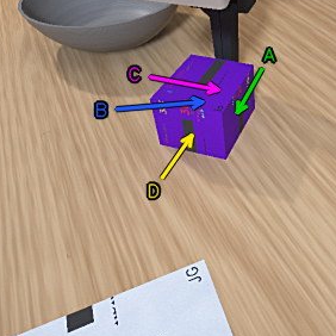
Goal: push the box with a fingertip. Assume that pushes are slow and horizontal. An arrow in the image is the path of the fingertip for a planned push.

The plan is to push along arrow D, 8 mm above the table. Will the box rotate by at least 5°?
No.
